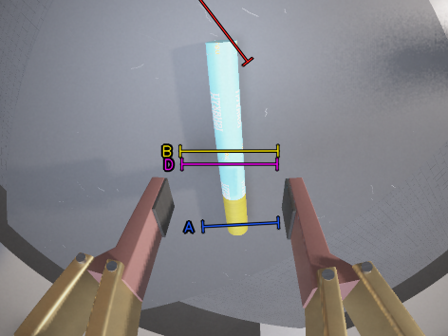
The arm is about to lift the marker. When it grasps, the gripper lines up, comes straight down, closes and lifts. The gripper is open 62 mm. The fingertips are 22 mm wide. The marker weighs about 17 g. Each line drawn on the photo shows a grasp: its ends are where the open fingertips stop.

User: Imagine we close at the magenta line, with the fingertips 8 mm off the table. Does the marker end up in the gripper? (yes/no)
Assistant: yes
